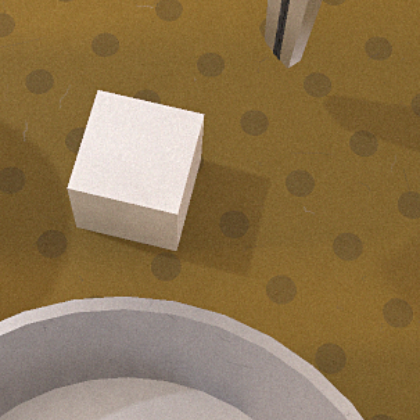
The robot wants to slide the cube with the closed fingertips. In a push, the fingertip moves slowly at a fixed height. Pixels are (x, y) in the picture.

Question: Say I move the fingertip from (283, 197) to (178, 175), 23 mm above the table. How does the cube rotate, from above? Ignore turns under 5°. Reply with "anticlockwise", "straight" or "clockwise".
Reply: straight
